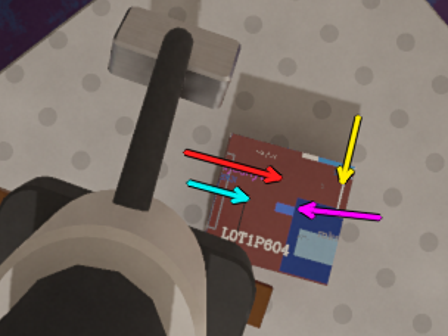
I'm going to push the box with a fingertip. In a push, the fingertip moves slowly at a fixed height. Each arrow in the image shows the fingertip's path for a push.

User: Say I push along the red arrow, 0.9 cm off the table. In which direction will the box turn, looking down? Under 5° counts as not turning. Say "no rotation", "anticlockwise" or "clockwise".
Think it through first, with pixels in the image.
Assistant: The push goes from (186, 152) to (279, 177).
In the image, it goes mostly right.
The center of mass is at (277, 206).
The push's line passes above the center of mass.
Pushing right, above the center of mass, turns it clockwise.
Answer: clockwise
